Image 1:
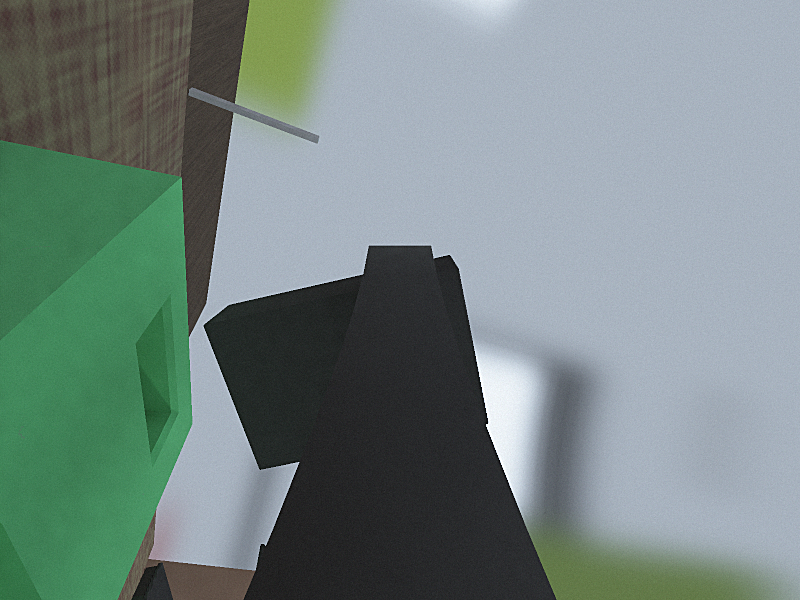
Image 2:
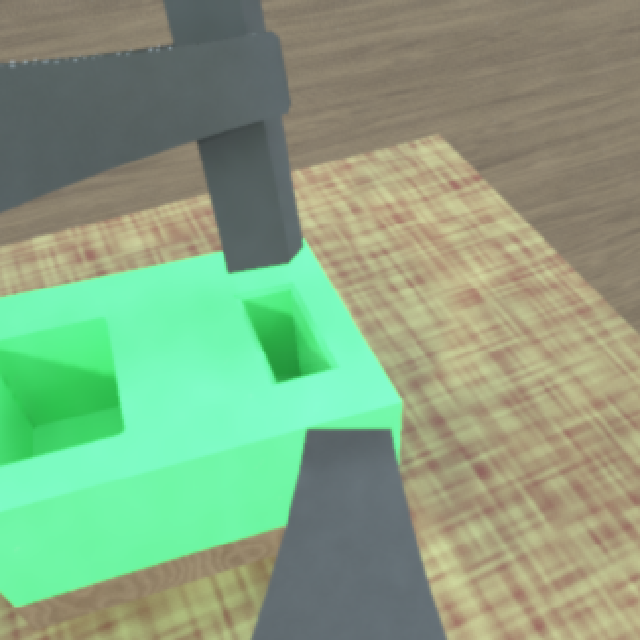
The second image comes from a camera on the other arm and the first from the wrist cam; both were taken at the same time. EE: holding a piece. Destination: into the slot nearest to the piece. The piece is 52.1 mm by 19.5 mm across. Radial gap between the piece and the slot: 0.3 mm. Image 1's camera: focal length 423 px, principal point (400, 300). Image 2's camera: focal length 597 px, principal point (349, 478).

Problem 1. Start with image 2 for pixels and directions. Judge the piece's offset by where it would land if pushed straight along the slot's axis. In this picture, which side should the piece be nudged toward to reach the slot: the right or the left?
It should be nudged toward the right.
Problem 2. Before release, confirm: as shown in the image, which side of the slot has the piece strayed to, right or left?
Left
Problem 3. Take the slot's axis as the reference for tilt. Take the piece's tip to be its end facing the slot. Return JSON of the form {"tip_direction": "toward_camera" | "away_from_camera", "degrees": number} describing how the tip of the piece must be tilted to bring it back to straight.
{"tip_direction": "away_from_camera", "degrees": 26}
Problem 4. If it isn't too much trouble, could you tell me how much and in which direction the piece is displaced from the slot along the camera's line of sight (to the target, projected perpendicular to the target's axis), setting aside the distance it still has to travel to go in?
4.1 mm away from the camera
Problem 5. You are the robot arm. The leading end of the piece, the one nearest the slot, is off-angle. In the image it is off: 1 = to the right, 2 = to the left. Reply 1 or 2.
1
